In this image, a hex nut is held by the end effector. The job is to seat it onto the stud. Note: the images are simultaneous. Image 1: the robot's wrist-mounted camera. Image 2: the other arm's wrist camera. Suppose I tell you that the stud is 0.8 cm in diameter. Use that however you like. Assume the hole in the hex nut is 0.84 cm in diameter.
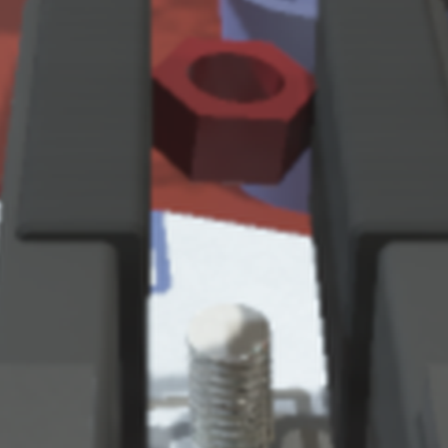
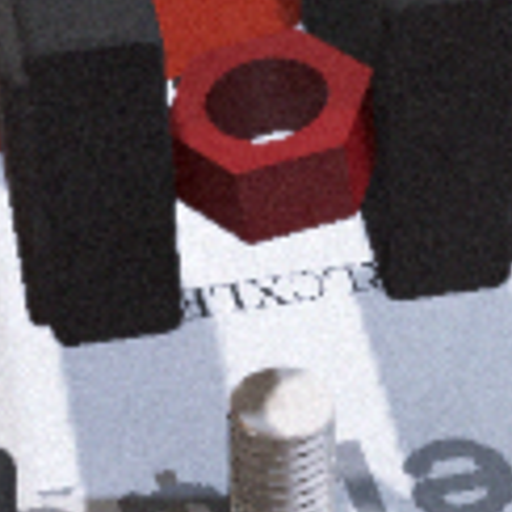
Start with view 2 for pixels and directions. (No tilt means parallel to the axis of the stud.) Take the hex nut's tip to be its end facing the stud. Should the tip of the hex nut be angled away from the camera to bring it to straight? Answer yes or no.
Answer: no
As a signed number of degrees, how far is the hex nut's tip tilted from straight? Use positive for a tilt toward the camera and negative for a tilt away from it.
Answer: -5°
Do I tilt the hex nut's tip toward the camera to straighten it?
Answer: Yes.
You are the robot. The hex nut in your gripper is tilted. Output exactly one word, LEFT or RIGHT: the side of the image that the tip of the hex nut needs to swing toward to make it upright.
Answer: LEFT
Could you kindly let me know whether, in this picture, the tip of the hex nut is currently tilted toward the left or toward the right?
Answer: The tip is tilted toward the right.
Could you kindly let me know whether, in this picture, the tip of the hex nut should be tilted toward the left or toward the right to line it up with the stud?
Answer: The tip should be tilted toward the left.
